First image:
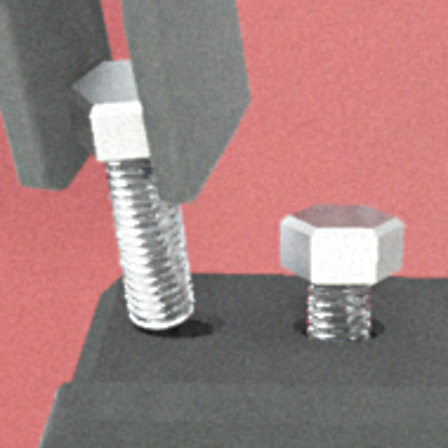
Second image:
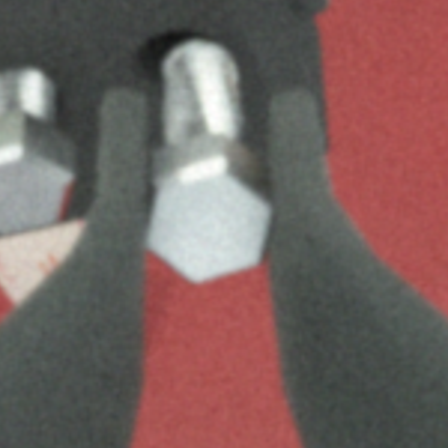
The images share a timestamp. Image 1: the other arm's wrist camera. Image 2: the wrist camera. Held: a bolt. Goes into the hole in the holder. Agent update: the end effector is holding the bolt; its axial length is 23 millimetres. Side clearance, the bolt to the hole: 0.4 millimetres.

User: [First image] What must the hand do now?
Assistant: Swing the bolt's rear end 7.1 degrees right and 15.7 degrees to the far side, pivoting on its tip. Shift the bolt 2 mm right and 1 mm to the near side. Then guide it straight in.

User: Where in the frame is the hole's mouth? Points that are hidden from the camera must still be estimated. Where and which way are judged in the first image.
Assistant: x=179, y=323

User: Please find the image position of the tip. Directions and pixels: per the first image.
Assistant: x=161, y=311

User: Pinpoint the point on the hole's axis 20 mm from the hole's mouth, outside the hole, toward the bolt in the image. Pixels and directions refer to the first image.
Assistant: x=180, y=104

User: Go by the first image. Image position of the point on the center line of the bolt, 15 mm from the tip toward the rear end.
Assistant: x=140, y=166

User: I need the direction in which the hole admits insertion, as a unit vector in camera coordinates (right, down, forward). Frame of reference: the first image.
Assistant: [-0.02, 0.97, 0.26]

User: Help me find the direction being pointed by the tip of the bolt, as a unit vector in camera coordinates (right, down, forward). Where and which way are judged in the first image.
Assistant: [0.10, 0.85, 0.51]

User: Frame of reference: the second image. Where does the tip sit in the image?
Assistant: x=199, y=73

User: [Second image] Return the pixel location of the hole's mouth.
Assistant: x=179, y=65

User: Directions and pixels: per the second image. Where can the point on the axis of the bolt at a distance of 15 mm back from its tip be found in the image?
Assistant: x=205, y=168

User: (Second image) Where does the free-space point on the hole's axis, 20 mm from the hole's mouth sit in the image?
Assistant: x=180, y=255

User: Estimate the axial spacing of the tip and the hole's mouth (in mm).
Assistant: 1

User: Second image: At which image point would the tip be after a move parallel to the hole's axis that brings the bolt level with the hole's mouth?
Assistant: x=199, y=65

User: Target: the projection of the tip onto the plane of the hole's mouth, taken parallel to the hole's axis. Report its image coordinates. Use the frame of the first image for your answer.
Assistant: x=161, y=321

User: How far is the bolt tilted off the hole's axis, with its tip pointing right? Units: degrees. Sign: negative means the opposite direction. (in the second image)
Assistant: -1.0
